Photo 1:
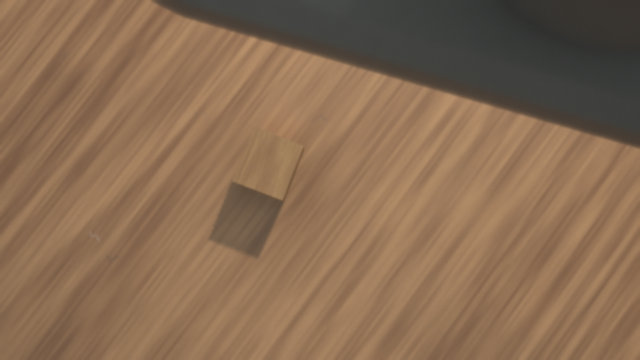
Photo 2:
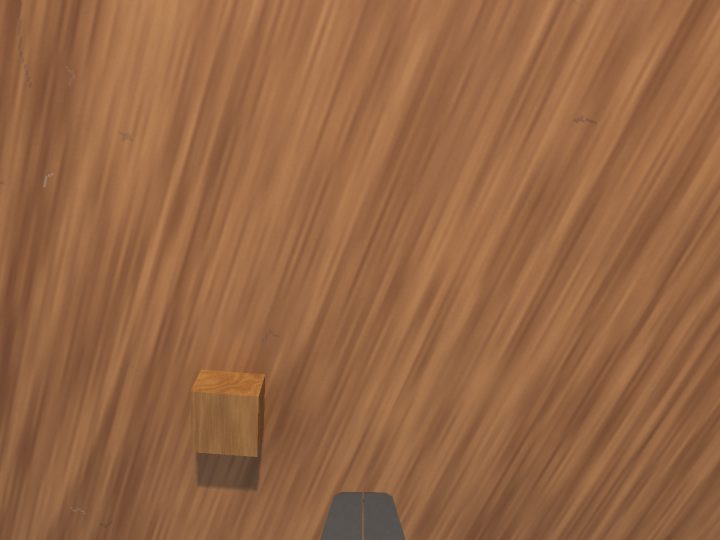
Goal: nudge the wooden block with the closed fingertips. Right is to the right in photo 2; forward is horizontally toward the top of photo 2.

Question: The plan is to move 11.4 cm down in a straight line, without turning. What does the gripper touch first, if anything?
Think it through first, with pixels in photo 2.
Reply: Path of the gripper's tip: (363, 503) to (364, 265)
Height above the table: 10.3 cm to -1.2 cm
After 10.2 cm, a finger hits the table at (364, 285).
Answer: The table
